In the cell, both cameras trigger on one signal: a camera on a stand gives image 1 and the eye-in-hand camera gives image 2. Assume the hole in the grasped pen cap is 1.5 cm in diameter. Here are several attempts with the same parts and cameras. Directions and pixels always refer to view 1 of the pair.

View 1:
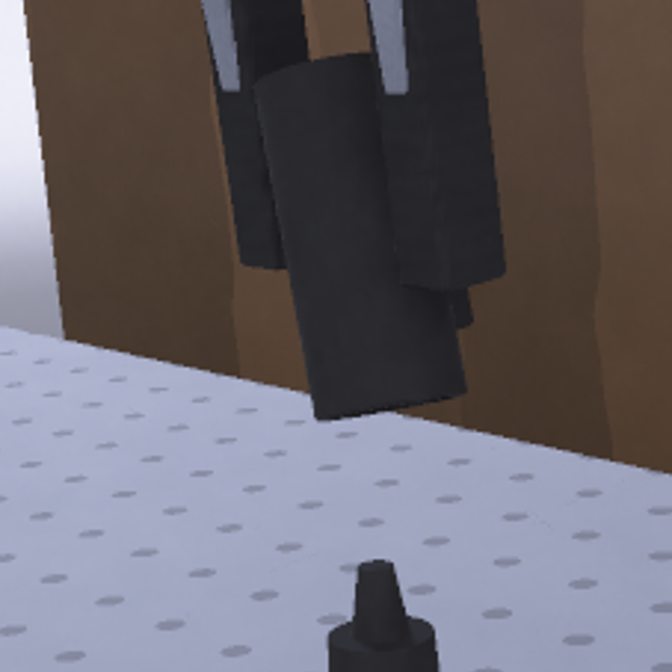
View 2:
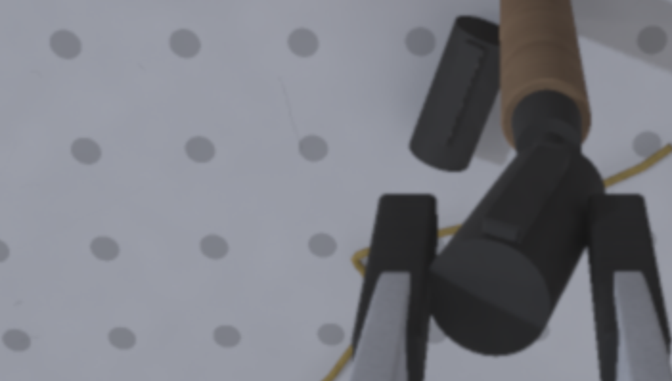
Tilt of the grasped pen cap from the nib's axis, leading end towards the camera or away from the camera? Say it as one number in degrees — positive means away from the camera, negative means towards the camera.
-16

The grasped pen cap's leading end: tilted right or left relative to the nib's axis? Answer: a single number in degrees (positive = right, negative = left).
6

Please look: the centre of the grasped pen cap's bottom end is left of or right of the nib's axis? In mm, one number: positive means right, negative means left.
3.3

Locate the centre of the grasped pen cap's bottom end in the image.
(391, 408)

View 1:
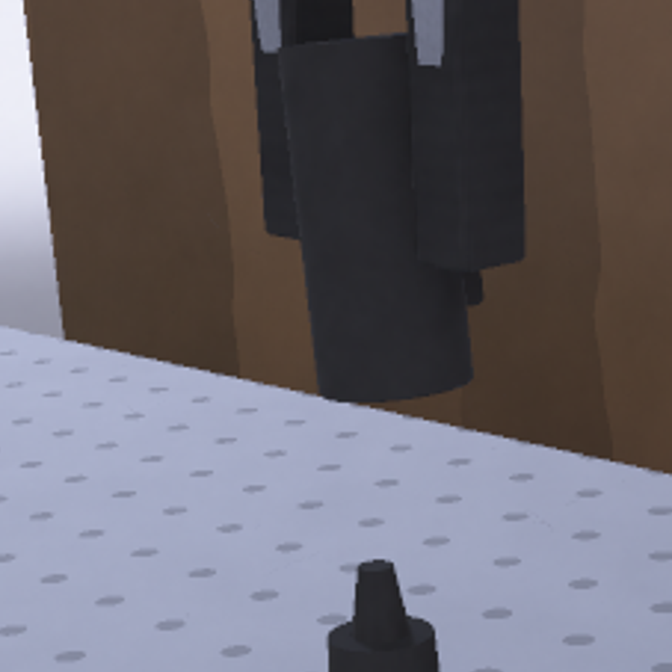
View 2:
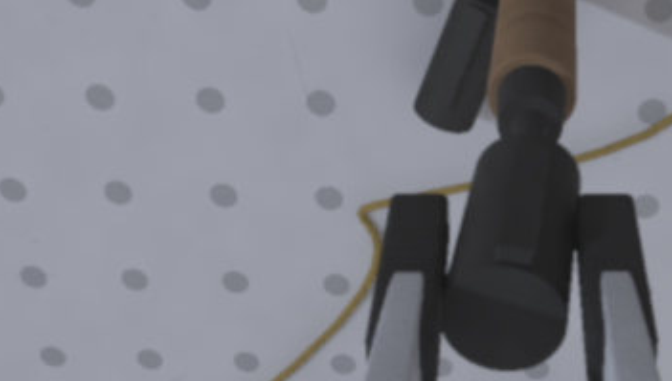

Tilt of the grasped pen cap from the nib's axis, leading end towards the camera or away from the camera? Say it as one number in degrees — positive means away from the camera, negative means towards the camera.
-2

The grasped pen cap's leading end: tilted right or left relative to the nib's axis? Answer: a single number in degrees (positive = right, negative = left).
2

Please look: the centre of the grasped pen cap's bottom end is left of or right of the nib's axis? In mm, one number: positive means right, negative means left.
4.0

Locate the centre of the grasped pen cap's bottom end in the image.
(396, 386)

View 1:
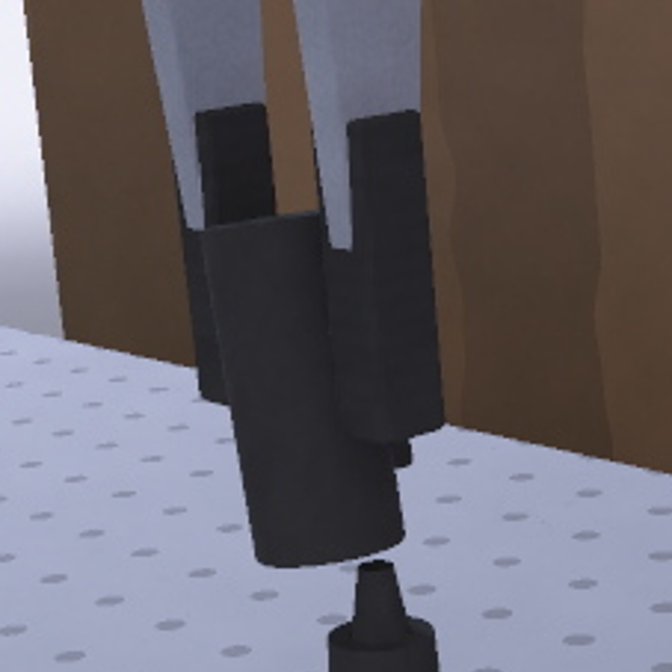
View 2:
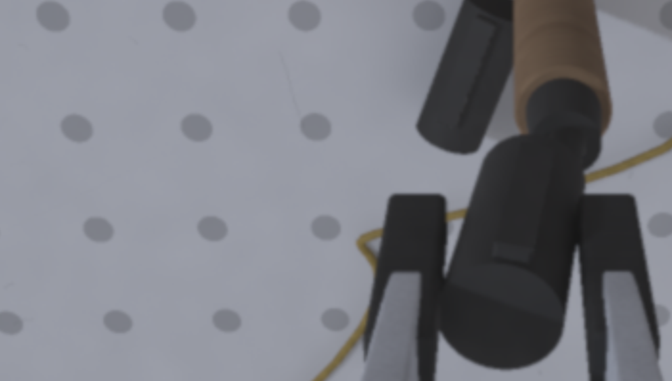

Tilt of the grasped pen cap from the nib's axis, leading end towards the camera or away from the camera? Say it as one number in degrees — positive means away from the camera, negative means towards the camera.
-6

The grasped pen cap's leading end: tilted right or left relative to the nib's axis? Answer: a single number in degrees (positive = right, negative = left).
4

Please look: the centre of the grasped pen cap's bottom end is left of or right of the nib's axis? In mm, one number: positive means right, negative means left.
-5.0

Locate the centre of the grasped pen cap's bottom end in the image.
(331, 549)
